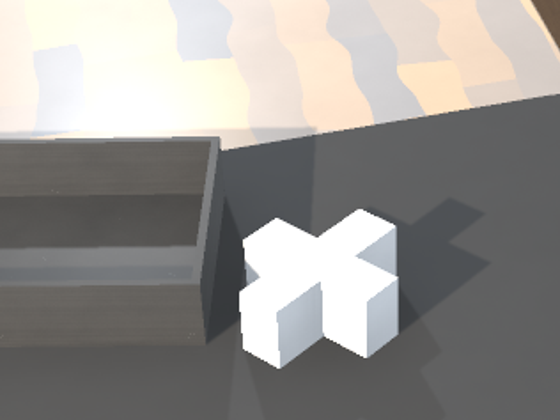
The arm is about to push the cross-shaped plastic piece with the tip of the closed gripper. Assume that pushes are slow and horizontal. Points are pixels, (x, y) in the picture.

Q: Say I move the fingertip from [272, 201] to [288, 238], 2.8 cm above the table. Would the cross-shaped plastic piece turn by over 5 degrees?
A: Yes.
